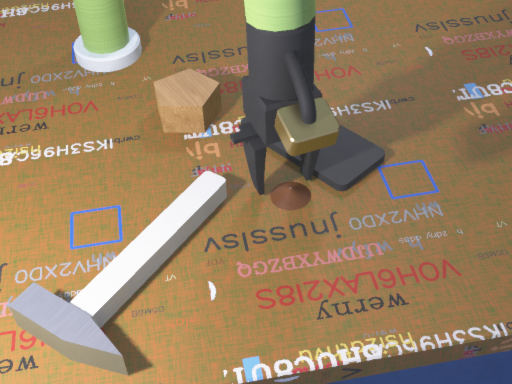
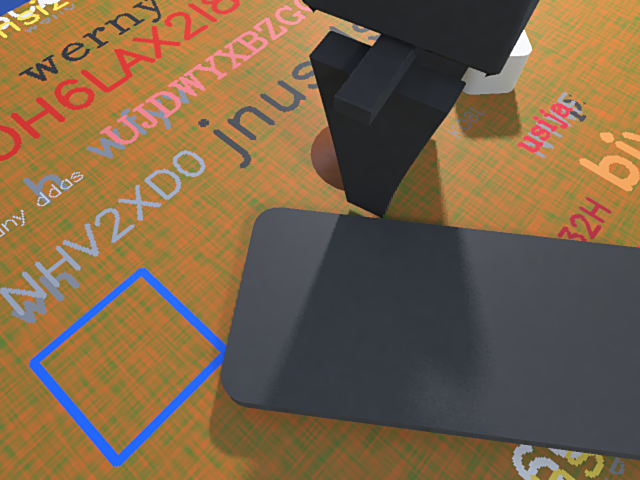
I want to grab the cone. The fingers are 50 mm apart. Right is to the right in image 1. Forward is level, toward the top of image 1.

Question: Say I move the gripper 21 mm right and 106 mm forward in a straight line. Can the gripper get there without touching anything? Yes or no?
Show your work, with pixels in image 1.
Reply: Path of the gripper's tip: (282, 182) to (298, 121)
Height above the table: 4 mm to 4 mm
After 3 mm, a finger hits the phone at (305, 164).
Answer: No
